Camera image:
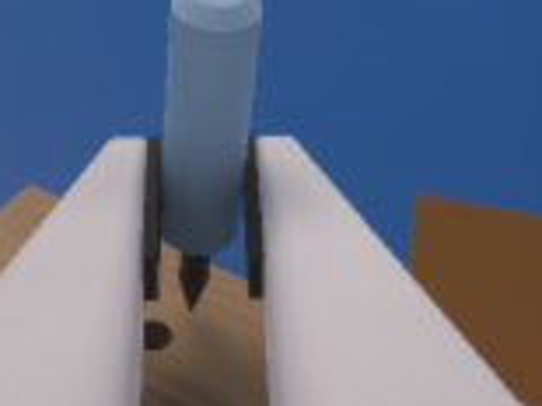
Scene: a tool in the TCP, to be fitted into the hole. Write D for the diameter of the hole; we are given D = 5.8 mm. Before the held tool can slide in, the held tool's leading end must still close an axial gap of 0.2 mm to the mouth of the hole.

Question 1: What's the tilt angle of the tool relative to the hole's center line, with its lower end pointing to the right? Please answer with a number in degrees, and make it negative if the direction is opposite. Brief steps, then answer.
Lower end at (191, 309)
50 mm back along its center line: (215, 22)
If it were straight, that would be at (203, 14)
The difference has a component of 12.4 px to the right
At about 8.32 px/mm, that's 12.4 / 8.32 = 1.5 mm
Its top leans asin(1.5 / 50) = 2° that way, so its lower end points to the left
Answer: -2

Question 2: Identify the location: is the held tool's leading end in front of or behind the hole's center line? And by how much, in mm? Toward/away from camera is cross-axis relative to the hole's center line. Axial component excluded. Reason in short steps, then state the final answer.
Lower end at (191, 309), hole at (152, 335)
Gap along the axis ≈ 0.2 mm
Pushed straight in, it lands at (191, 310)
Its miss has a component of 25.6 px away from the viewer
Scale that way ≈ 5.11 px/mm
Offset = 25.6 / 5.11 = 5.0 mm
Answer: behind, 5.0 mm

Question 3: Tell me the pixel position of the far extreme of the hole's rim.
(153, 320)

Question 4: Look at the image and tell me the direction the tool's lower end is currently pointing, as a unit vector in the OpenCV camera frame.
[-0.08, 0.81, 0.58]
